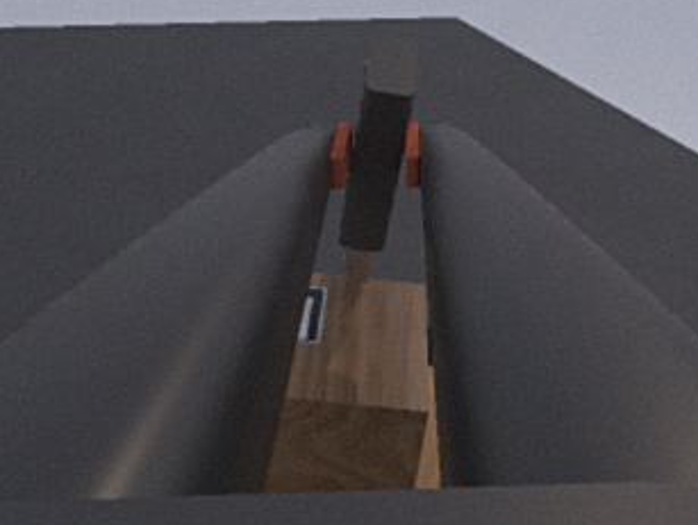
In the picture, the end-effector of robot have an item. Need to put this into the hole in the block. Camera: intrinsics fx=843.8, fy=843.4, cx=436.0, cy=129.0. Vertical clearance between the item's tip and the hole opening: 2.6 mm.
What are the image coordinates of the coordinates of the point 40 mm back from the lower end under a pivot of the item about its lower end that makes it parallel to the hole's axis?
(385, 48)
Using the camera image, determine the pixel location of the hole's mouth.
(305, 312)
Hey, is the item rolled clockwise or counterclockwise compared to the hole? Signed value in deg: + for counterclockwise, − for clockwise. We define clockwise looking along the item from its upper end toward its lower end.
0.0
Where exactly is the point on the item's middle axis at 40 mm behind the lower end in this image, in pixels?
(391, 68)
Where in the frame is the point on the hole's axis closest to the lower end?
(306, 300)
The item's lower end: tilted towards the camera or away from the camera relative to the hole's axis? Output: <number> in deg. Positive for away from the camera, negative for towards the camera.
10.9
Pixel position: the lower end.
(357, 255)
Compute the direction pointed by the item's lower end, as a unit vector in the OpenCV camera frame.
[-0.18, 0.81, 0.55]
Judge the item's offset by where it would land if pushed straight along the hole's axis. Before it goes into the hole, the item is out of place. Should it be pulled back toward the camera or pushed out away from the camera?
Pulled back
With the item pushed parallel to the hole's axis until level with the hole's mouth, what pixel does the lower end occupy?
(355, 267)
